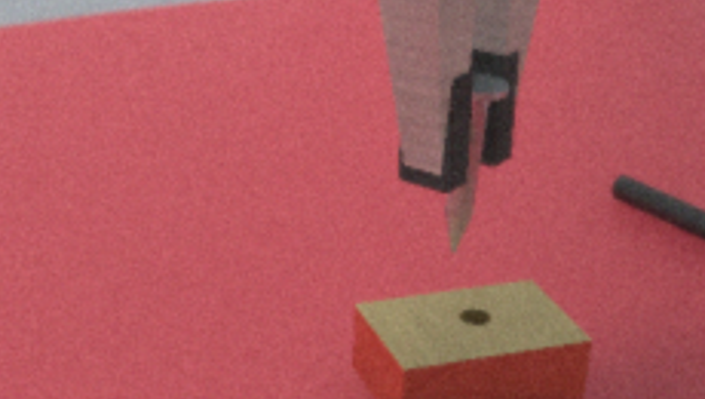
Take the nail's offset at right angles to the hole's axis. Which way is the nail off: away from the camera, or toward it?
away
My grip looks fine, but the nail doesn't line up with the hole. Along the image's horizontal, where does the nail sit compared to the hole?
To the left of it.
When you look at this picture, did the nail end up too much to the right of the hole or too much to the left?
left
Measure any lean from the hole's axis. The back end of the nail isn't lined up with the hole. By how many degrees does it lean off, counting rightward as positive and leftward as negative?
+4°
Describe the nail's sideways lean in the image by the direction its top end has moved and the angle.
Right, 4°
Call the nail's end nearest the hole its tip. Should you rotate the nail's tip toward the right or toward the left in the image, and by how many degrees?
Toward the right, 4°
